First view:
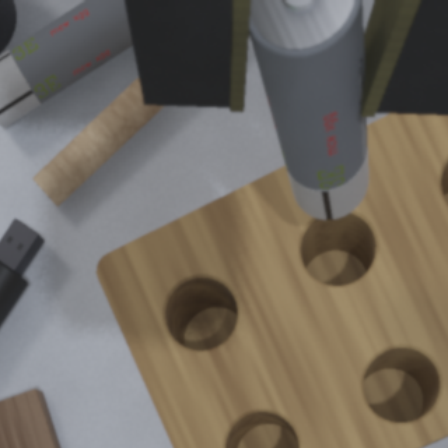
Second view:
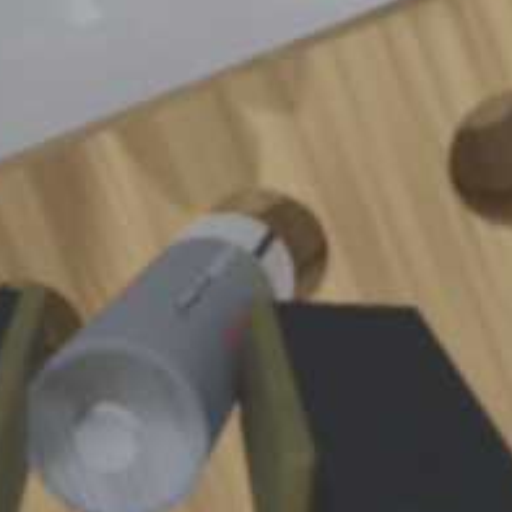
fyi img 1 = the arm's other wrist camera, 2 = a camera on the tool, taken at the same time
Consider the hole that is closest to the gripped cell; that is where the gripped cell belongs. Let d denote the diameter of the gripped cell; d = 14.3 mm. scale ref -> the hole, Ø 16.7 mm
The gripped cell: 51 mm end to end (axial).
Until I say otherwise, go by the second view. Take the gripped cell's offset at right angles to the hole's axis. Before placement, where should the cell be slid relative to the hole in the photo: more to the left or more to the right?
It should be slid more to the right.
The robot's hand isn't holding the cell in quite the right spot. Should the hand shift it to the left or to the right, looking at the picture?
It should shift it to the right.
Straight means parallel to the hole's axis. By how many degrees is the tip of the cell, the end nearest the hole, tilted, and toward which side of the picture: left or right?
5° to the right
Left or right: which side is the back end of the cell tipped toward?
Left
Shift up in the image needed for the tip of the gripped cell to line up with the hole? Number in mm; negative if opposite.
-3.5
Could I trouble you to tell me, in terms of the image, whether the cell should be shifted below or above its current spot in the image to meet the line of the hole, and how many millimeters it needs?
Below, 3.5 mm
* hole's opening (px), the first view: (338, 247)
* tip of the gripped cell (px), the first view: (330, 182)
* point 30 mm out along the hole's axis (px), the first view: (344, 188)
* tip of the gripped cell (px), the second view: (229, 276)
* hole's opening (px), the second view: (262, 256)
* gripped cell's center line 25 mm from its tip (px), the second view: (181, 339)
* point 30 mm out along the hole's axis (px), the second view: (245, 321)
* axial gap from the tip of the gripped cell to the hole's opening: 24.6 mm
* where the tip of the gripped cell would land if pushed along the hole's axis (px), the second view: (244, 228)
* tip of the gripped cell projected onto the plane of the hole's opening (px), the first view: (327, 232)
